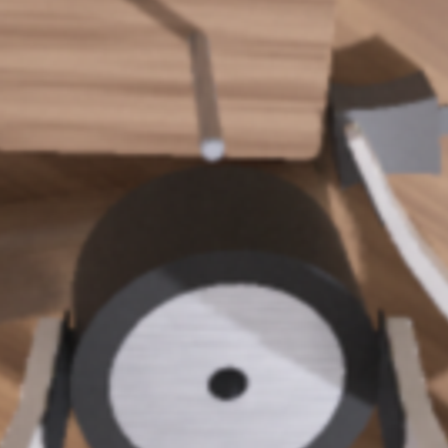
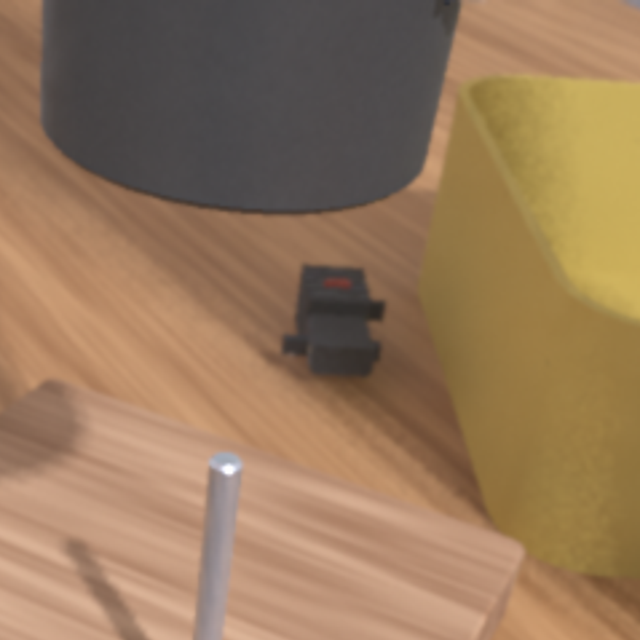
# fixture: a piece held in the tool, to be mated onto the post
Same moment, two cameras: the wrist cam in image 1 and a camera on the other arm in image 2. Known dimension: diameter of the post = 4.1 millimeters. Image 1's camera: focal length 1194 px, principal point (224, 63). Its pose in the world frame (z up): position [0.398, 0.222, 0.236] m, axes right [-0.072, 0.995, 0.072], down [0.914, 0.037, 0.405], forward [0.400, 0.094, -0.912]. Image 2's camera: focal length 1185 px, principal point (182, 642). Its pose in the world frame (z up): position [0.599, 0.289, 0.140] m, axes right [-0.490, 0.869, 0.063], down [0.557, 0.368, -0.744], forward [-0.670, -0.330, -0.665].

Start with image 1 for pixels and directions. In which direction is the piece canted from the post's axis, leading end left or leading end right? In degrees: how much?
left, 2 degrees
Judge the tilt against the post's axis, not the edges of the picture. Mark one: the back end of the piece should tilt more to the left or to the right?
left
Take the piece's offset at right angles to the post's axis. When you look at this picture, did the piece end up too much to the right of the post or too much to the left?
left
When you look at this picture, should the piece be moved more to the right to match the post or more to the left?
right
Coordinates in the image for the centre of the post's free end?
(212, 150)
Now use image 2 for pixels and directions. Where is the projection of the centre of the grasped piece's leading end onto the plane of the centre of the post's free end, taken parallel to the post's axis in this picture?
(204, 456)
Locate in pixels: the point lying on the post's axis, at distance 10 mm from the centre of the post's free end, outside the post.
(234, 384)
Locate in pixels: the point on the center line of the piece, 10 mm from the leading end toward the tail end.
(246, 28)
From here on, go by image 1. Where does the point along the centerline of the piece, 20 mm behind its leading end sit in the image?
(227, 377)
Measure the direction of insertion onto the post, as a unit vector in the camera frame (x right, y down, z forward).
[-0.07, -0.40, 0.91]
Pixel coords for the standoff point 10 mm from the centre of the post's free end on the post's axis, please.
(216, 180)
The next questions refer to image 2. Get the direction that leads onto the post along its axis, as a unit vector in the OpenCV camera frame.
[-0.06, 0.74, 0.66]
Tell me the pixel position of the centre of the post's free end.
(226, 458)
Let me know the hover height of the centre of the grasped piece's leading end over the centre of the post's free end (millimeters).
36.8 mm
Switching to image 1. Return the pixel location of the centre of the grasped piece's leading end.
(211, 284)
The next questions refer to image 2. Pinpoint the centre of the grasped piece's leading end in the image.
(233, 138)
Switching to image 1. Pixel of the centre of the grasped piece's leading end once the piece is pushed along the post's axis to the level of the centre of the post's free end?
(197, 155)
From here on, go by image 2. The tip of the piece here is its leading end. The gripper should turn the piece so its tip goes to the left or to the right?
So the tip goes to the right.
